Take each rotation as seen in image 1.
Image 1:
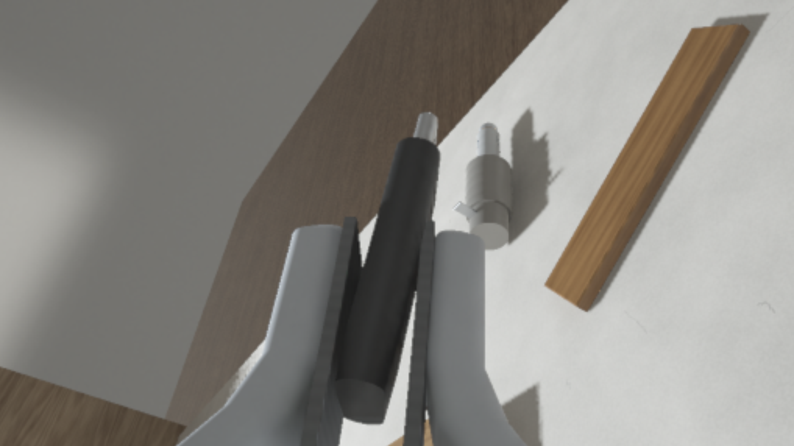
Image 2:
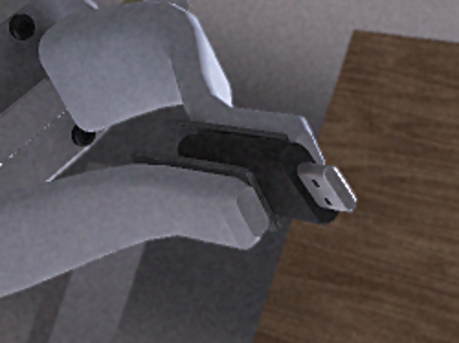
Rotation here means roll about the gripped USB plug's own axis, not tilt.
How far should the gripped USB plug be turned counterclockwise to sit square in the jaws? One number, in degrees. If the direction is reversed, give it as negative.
+4.0
